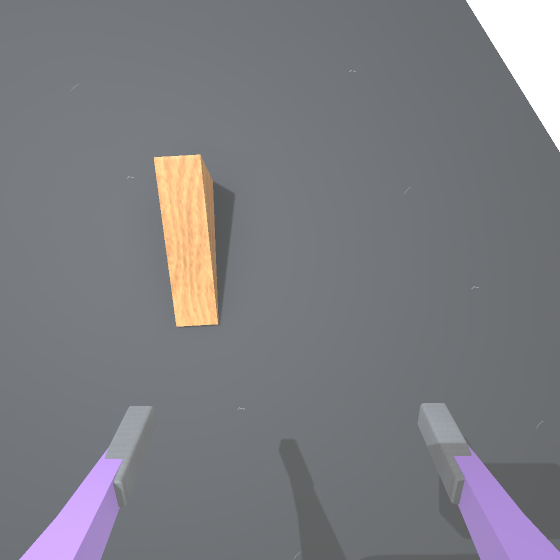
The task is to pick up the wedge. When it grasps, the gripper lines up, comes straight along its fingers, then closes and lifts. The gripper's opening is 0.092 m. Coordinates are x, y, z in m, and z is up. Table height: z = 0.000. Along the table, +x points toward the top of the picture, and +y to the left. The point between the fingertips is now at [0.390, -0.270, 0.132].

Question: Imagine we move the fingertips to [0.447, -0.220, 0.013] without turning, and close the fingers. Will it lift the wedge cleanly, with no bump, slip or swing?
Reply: No

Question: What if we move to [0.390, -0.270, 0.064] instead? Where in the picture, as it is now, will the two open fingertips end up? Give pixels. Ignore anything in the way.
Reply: [196, 388] and [374, 386]

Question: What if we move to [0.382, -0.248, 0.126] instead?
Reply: [98, 435] and [351, 433]
